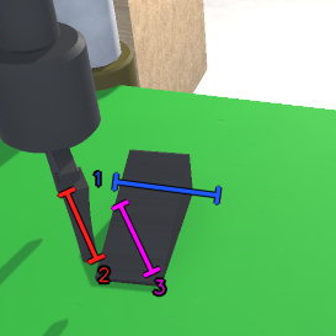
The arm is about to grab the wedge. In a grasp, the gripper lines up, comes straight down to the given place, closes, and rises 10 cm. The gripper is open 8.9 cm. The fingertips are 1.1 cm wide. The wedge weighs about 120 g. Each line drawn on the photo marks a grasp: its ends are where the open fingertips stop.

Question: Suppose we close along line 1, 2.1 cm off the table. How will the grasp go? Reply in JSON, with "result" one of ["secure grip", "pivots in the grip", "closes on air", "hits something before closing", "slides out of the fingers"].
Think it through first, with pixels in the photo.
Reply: Open fingertips: (115, 181) and (217, 195)
Way in: clear.
The fingers overlap it by 1.5 cm from their tips.
Width at the pads: 5.0 cm
Once gripped, the pads press on it head-on.
Weight: about 120 g
Center of mass: (151, 207), 1.8 cm horizontally from the middle of where it's gripped
The pads can hold that.
Answer: {"result": "secure grip"}
